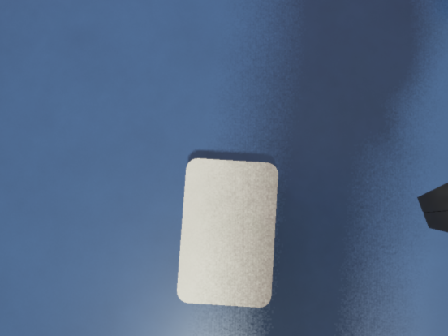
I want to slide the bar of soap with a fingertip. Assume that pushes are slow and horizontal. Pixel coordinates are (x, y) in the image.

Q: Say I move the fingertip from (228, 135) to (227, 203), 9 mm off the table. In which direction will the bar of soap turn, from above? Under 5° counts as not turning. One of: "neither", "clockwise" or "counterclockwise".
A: neither
